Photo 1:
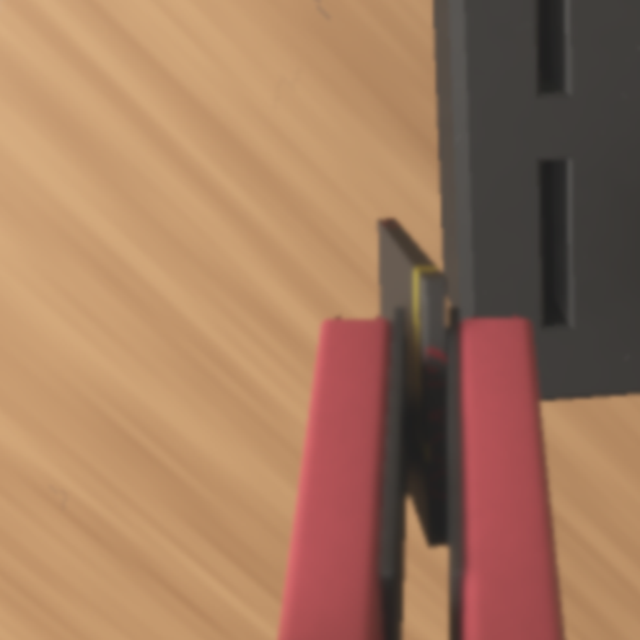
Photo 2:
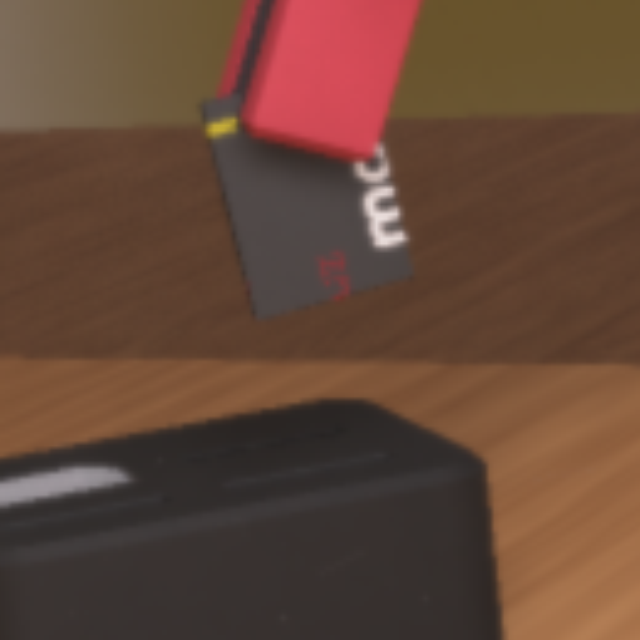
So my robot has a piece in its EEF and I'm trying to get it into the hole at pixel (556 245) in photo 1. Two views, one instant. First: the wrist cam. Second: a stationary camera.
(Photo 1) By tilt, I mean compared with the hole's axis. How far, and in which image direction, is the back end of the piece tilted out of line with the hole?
8° to the right
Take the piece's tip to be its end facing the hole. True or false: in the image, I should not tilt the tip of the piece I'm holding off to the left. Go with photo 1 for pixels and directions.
True
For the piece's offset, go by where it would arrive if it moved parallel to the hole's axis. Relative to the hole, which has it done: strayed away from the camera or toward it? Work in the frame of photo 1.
toward
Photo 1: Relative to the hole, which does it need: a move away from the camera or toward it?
away
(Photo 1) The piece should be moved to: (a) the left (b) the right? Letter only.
b
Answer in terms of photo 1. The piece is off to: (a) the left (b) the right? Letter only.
a
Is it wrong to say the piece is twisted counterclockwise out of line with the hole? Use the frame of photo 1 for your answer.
Yes
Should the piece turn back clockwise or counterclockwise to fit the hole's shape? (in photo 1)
counterclockwise
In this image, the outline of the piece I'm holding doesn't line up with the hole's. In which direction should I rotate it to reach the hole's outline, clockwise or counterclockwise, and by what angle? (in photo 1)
Counterclockwise, 2°.
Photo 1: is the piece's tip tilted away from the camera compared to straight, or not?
yes
